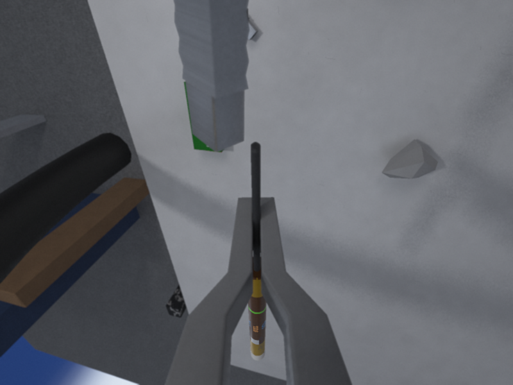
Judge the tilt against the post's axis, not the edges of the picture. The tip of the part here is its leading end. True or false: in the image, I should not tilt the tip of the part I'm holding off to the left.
True
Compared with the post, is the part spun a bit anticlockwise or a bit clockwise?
anticlockwise
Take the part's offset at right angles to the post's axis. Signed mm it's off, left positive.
10.3 mm
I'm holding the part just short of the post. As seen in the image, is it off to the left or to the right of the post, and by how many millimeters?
To the left, 10.3 mm
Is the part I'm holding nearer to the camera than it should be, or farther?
It's farther than it should be.
